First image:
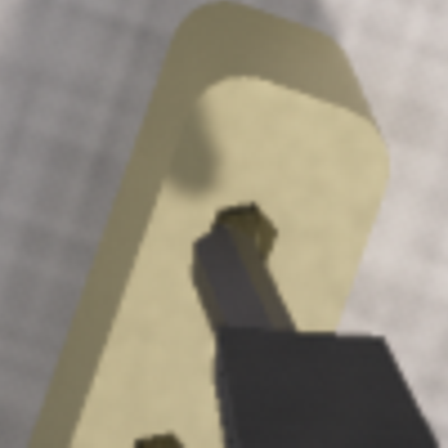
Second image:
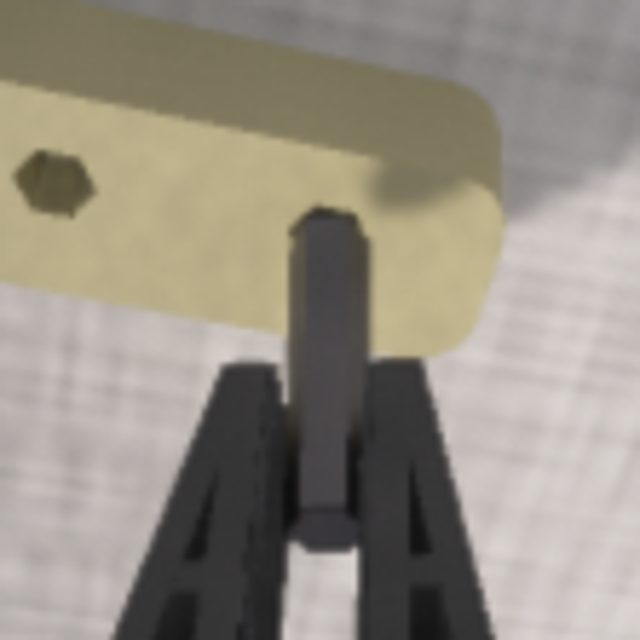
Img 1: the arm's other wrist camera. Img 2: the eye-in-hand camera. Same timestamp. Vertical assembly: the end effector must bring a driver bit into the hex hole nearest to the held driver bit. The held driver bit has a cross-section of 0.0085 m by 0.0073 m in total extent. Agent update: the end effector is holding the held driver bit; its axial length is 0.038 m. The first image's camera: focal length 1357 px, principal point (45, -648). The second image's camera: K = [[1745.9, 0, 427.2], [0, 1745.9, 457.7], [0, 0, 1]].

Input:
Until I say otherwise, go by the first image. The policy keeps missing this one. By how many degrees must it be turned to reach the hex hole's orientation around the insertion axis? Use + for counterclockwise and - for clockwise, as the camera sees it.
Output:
-16°
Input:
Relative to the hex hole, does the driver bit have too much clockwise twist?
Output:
No.
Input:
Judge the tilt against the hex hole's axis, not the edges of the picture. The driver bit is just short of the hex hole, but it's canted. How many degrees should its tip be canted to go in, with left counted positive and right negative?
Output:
-9°
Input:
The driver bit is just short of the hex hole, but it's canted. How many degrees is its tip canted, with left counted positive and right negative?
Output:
+9°
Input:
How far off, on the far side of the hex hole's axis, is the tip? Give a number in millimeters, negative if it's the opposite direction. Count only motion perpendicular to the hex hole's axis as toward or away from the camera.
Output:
-1.4
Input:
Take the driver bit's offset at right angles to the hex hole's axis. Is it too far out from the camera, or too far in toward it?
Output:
Too far in toward the camera, 1.4 mm.
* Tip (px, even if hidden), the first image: (221, 255)
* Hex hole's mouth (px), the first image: (241, 237)
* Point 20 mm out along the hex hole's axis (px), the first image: (268, 363)
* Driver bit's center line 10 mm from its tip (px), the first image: (247, 316)
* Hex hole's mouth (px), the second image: (328, 238)
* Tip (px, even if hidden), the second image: (330, 239)
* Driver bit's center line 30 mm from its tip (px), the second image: (327, 465)
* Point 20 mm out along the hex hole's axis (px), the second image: (319, 355)
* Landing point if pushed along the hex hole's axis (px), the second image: (332, 214)
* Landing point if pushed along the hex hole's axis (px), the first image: (216, 230)
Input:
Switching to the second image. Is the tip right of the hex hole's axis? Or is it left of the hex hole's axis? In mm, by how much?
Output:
Right, 0.3 mm
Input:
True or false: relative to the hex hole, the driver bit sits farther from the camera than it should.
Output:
False
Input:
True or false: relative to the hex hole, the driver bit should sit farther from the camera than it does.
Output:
True
